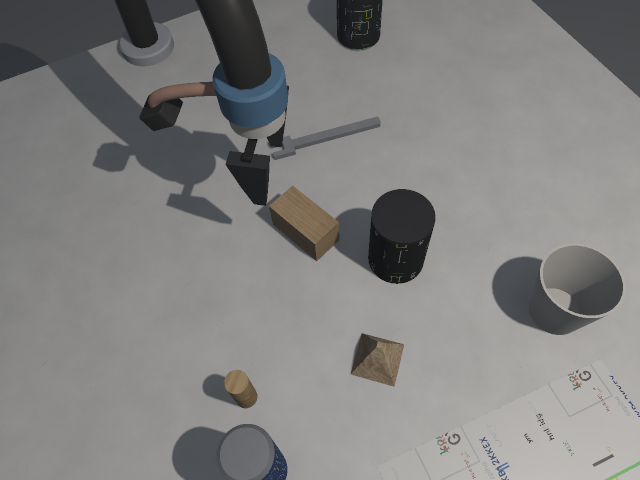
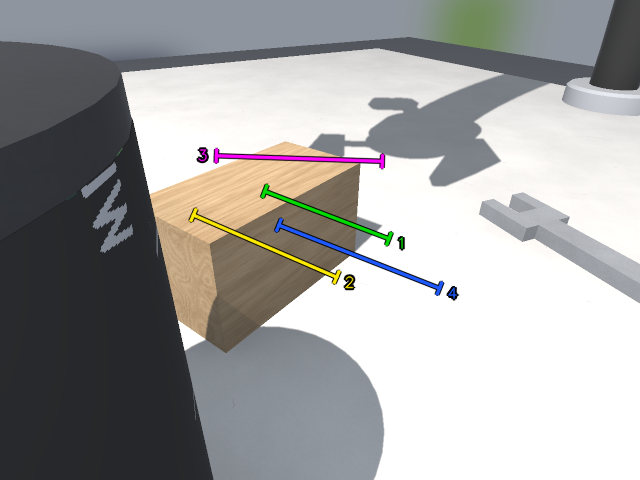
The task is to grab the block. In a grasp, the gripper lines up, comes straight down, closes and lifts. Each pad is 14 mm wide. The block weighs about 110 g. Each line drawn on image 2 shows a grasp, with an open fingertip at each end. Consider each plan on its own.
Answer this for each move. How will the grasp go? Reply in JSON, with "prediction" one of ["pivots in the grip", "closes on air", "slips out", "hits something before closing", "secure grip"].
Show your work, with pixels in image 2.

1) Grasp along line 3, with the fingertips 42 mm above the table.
Open fingertips: (216, 155) and (382, 161)
Way in: clear.
The fingers overlap it by 6 mm from their tips.
They meet a corner or a slope.
That's too steep for friction to hold.
Answer: {"prediction": "slips out"}

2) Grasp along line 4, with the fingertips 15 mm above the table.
Open fingertips: (278, 225) and (439, 288)
Way in: a finger hits the block at (258, 164).
Answer: {"prediction": "hits something before closing"}
